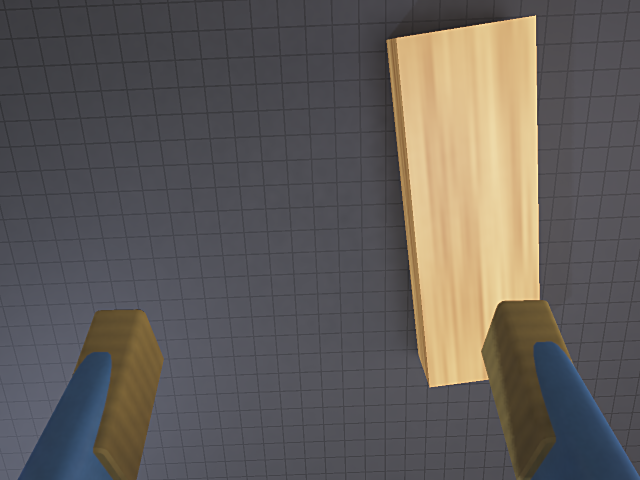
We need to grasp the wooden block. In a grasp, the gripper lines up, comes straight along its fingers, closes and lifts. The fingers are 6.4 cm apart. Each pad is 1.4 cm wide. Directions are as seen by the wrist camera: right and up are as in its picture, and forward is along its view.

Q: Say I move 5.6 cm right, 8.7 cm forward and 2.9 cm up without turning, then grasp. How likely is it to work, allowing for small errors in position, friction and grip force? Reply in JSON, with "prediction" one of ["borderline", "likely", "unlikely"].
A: {"prediction": "likely"}

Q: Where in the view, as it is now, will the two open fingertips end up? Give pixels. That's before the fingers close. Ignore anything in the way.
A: (386, 211) and (565, 207)

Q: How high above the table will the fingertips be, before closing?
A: 0.9 cm

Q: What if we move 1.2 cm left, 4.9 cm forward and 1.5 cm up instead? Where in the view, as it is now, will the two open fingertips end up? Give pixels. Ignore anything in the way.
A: (168, 252) and (392, 247)

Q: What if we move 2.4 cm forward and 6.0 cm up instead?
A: (187, 65) and (455, 59)

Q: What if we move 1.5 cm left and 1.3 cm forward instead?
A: (108, 324) and (401, 317)
